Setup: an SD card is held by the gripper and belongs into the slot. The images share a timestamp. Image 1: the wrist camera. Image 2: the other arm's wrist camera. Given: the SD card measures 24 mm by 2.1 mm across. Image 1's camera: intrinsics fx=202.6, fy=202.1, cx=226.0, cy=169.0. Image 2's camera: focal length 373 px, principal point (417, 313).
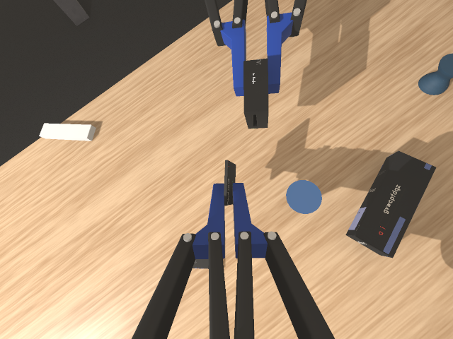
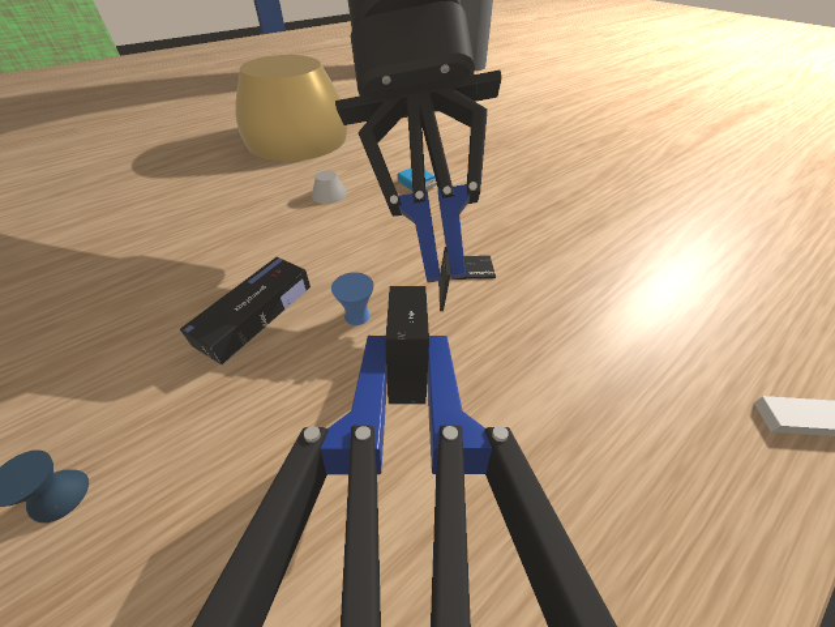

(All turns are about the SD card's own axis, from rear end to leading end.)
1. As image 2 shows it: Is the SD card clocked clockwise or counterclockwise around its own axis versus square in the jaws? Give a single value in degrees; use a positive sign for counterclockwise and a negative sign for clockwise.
-16
